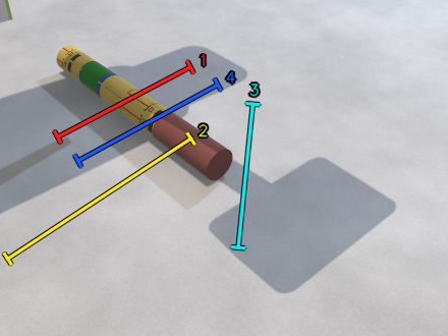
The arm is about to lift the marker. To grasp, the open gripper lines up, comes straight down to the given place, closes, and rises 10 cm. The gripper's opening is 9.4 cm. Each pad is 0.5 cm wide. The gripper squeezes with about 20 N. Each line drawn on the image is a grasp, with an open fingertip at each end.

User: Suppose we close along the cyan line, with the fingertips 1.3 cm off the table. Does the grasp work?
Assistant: No
